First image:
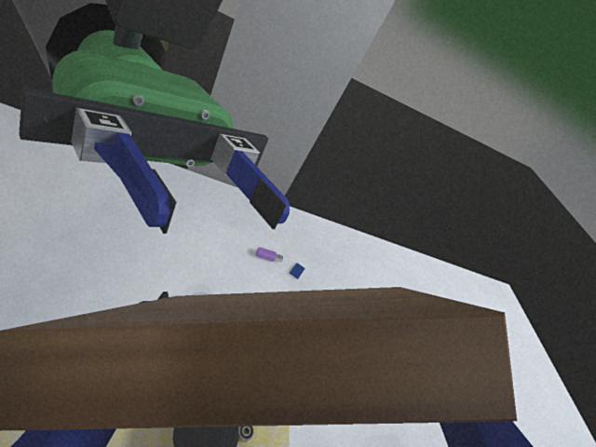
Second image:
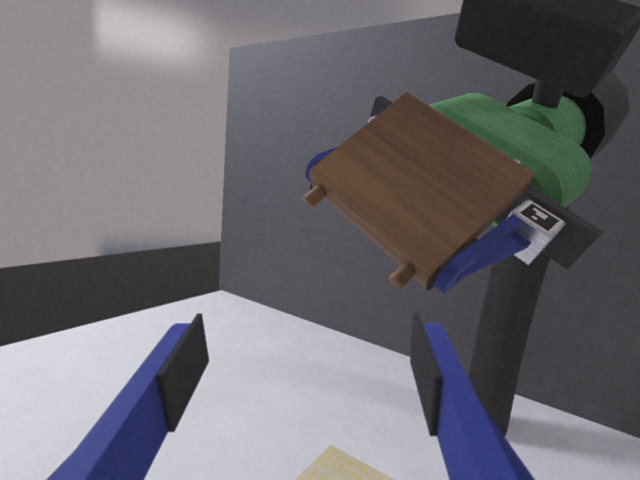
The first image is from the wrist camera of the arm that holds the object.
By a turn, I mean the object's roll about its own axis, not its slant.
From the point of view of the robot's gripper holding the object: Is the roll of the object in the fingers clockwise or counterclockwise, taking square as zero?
counterclockwise
